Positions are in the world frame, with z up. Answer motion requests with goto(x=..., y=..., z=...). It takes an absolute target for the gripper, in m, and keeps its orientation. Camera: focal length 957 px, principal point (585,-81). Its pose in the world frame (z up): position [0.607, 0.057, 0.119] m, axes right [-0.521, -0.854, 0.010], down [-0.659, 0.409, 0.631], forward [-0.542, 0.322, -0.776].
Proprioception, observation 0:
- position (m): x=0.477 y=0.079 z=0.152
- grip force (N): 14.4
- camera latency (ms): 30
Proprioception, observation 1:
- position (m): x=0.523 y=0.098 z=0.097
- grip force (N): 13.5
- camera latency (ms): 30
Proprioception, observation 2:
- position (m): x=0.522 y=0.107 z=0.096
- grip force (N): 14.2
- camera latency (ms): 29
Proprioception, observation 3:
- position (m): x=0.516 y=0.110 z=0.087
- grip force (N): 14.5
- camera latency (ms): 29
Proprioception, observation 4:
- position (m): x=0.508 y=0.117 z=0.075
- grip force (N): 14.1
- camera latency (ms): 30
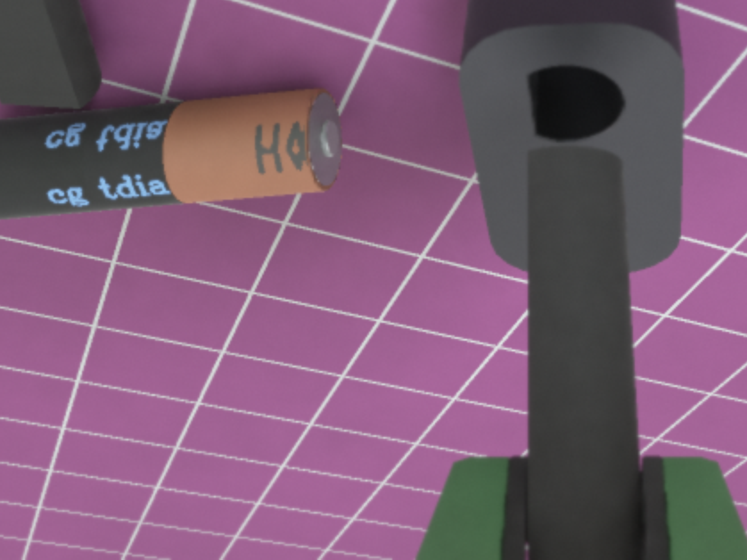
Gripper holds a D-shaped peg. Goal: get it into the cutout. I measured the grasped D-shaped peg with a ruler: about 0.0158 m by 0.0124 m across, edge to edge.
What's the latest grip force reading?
14.1 N
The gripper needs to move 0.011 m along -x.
goto(x=0.497, y=0.117, z=0.075)
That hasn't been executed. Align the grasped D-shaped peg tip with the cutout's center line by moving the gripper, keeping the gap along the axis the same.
goto(x=0.505, y=0.119, z=0.075)
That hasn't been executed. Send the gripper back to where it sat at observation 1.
goto(x=0.523, y=0.098, z=0.097)
